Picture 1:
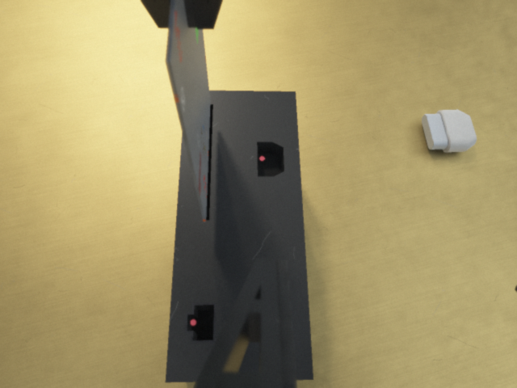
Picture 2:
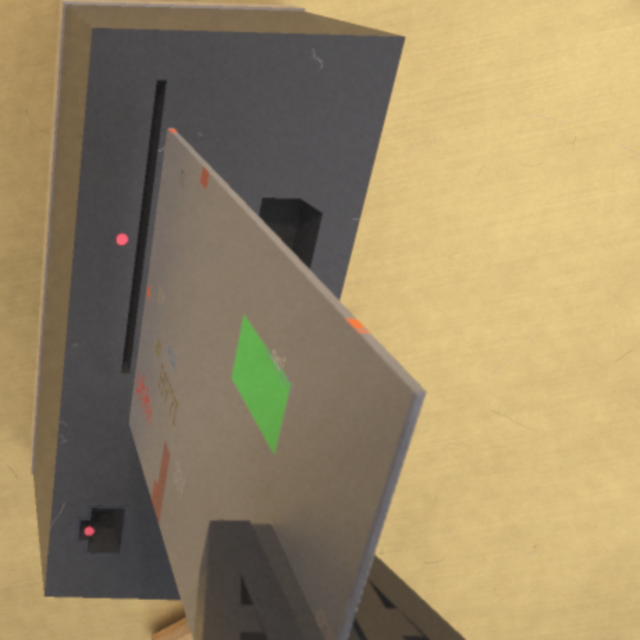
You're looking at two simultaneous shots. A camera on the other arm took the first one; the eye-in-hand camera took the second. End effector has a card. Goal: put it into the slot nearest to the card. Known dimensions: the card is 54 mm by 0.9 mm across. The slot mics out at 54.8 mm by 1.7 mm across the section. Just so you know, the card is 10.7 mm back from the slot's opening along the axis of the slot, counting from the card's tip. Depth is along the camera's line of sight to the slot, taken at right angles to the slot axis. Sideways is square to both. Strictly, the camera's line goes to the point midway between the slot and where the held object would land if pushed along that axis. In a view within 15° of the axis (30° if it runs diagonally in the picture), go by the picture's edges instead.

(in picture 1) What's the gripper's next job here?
Move the card 0.8 mm right and 5.0 mm away from the camera. Then push it straight in.
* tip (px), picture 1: (207, 157)
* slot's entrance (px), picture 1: (209, 158)
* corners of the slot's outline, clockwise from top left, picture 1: (209, 105), (213, 105), (209, 218), (205, 218)
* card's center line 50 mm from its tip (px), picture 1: (194, 72)
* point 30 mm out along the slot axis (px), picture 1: (203, 118)
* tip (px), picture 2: (148, 288)
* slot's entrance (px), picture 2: (142, 239)
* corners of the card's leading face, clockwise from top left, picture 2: (166, 136), (171, 136), (134, 415), (129, 415)
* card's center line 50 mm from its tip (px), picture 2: (221, 444)
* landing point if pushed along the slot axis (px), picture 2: (138, 266)
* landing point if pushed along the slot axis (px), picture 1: (209, 169)
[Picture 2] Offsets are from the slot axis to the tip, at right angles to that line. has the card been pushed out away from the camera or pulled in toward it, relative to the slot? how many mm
pushed out away from the camera, 4.4 mm
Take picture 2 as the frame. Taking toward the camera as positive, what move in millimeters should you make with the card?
4.4 mm
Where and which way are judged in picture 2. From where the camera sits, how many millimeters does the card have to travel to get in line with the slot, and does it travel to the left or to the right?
2.6 mm, to the right
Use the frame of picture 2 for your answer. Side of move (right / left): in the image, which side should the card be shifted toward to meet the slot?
Right
